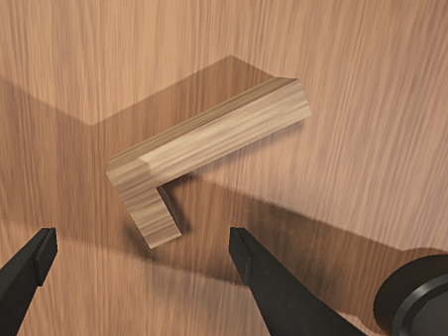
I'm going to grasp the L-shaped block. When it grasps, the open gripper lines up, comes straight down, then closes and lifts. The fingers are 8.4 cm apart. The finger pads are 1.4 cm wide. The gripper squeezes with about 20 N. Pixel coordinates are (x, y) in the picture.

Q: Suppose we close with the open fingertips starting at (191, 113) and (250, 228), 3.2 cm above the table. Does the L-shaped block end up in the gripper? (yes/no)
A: no
